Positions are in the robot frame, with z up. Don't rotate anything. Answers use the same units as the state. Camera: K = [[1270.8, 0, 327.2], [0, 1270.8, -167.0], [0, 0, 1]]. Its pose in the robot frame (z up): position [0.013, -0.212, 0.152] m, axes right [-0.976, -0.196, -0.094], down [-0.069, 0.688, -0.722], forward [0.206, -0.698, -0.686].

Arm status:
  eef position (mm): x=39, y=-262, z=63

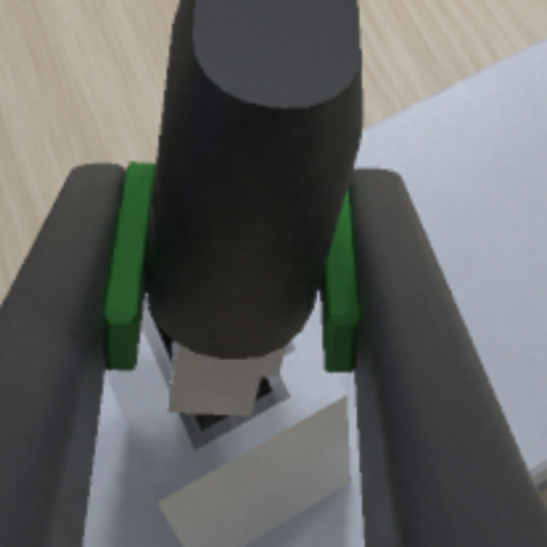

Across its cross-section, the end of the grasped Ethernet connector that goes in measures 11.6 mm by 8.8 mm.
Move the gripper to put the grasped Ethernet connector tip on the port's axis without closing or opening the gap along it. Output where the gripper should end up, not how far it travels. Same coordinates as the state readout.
x=40, y=-264, z=63
